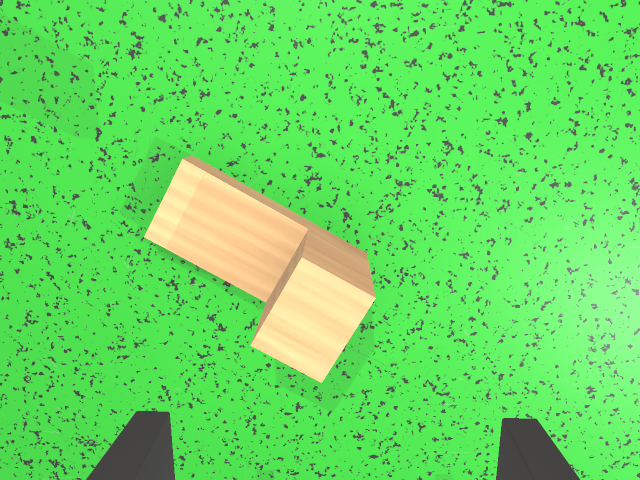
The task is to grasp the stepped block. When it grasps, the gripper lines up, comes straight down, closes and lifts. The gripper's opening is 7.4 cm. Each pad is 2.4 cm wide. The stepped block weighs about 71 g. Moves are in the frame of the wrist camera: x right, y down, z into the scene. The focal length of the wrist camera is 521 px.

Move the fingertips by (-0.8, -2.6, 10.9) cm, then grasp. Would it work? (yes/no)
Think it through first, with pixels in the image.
Open fingertips: (224, 295) and (393, 297)
Their height above the table: 2.8 cm
Way in: clear.
The fingers overlap it by 3.3 cm from their tips.
Width at the pads: 4.5 cm
Once gripped, the pads press on it head-on.
Weight: about 71 g
Center of mass: (284, 270), 1.6 cm horizontally from the middle of where it's gripped
The pads can hold that.
Answer: yes
